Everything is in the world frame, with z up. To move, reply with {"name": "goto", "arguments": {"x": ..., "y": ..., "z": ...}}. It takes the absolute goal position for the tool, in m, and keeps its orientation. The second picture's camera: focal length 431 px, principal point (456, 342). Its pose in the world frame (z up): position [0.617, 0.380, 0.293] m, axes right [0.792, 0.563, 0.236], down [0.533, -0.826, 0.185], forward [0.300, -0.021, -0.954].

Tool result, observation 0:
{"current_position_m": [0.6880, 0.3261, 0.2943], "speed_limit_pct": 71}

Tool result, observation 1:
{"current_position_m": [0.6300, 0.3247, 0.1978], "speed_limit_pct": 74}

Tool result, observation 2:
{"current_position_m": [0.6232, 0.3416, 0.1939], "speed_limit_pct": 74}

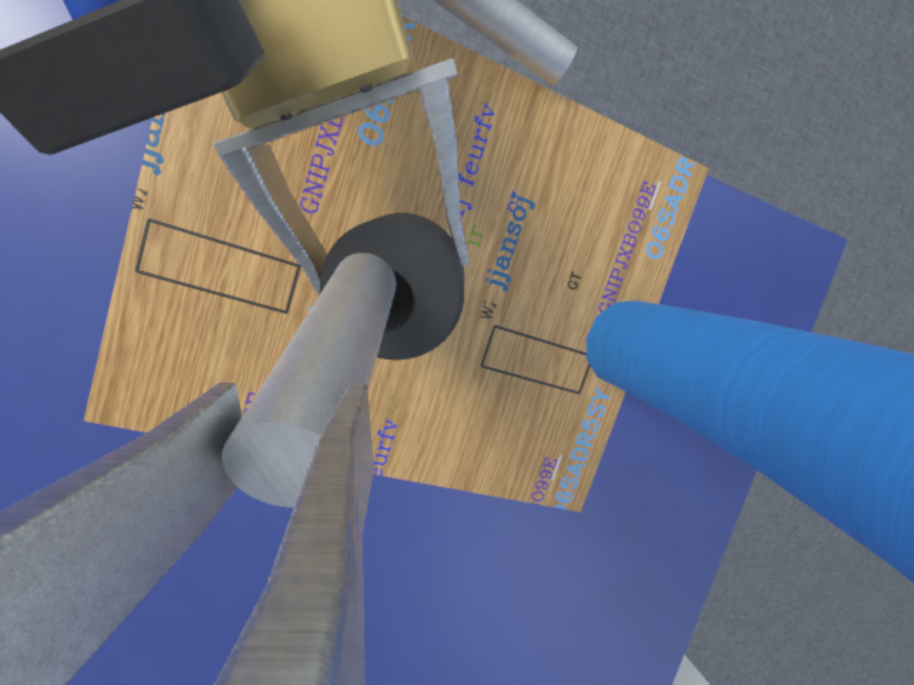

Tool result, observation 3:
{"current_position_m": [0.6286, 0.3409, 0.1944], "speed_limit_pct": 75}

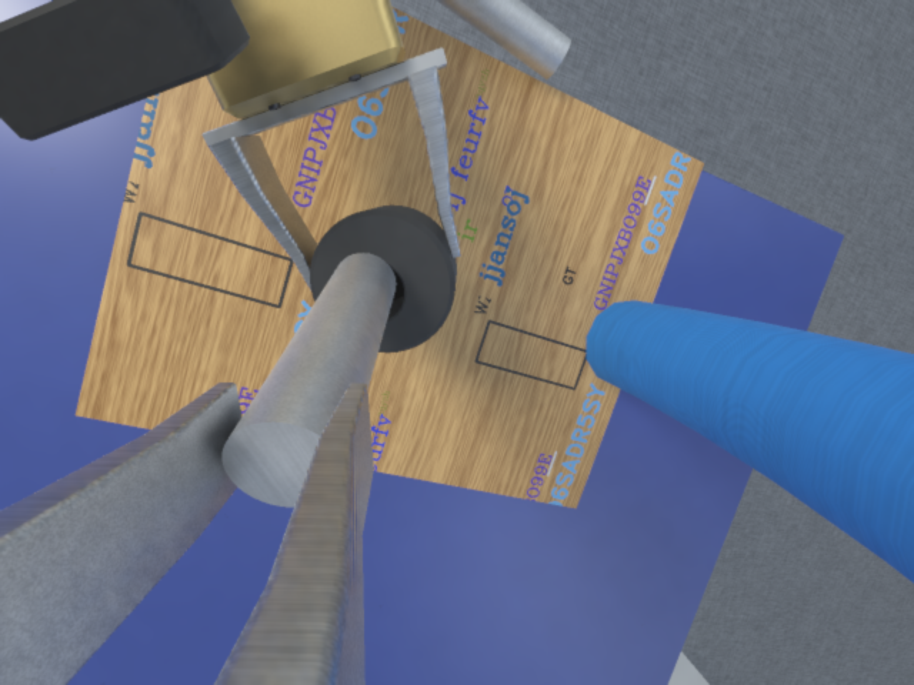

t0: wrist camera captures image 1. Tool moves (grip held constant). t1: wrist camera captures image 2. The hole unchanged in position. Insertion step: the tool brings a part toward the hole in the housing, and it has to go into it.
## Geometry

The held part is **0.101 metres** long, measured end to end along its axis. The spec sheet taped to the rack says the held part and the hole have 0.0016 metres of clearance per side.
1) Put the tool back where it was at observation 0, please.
{"name": "goto", "arguments": {"x": 0.6880, "y": 0.3261, "z": 0.2943}}
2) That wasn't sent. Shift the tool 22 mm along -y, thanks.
{"name": "goto", "arguments": {"x": 0.6286, "y": 0.3189, "z": 0.1944}}
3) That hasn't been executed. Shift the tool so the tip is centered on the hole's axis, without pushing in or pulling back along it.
{"name": "goto", "arguments": {"x": 0.6328, "y": 0.3358, "z": 0.1934}}
